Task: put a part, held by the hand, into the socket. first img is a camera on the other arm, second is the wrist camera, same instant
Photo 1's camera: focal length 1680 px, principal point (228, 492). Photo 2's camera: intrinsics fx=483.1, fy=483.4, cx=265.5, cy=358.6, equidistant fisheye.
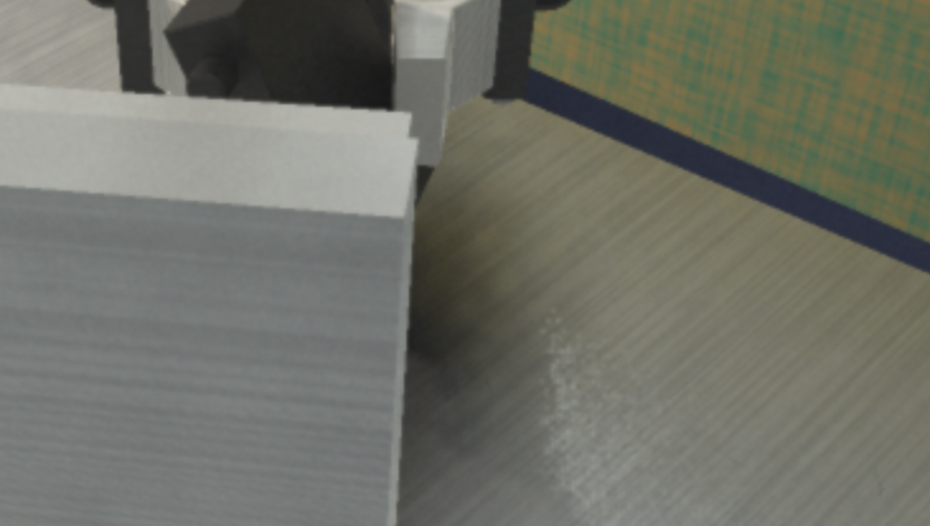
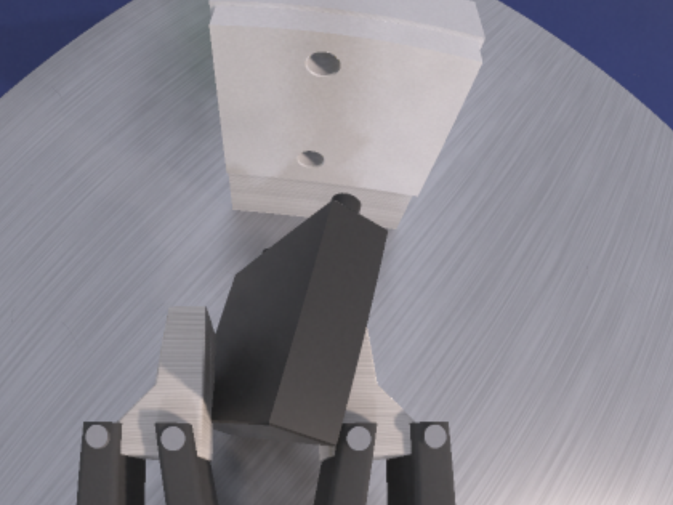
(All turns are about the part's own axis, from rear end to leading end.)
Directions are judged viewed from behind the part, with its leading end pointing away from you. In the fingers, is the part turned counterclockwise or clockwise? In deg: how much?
clockwise, 24 deg

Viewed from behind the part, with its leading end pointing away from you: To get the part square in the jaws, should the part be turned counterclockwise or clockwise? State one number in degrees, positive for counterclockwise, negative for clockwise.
24

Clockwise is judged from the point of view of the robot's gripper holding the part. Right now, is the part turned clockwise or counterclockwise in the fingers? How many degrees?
clockwise, 24 deg

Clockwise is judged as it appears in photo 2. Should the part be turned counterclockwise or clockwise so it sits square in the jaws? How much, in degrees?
counterclockwise, 24 deg
